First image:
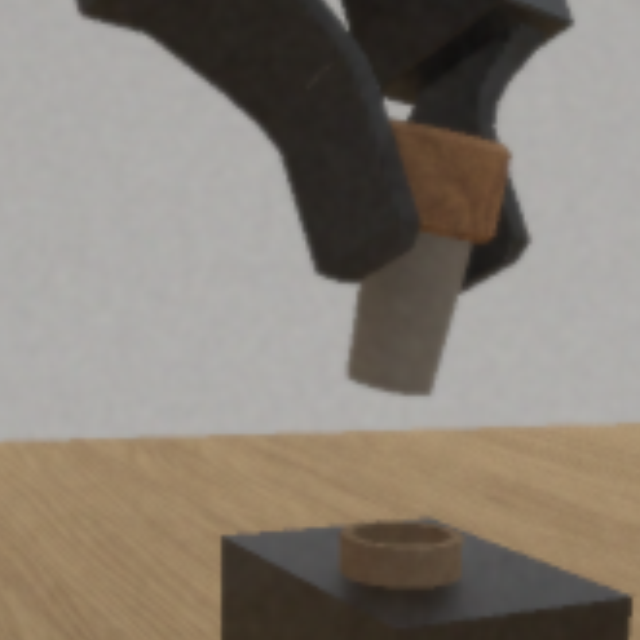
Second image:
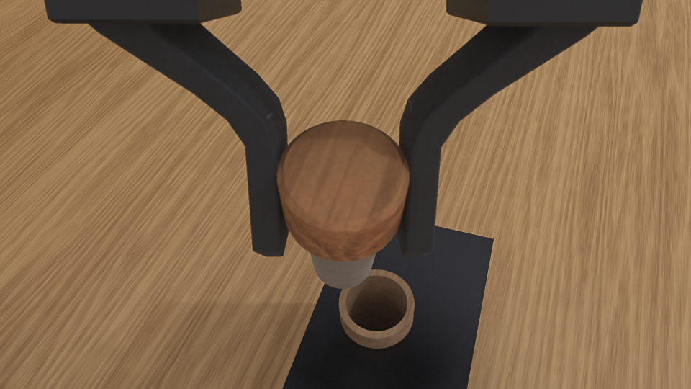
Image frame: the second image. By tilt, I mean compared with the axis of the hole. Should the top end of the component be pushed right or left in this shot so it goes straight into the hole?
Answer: Left.

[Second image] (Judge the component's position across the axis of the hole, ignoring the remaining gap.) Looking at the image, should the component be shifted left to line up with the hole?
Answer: No

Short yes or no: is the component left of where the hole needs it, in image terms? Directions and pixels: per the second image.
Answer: Yes

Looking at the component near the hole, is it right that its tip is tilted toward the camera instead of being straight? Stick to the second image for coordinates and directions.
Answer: No

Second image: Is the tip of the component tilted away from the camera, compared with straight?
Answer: Yes

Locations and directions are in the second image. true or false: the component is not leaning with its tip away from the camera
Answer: false

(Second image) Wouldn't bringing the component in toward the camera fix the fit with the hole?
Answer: No
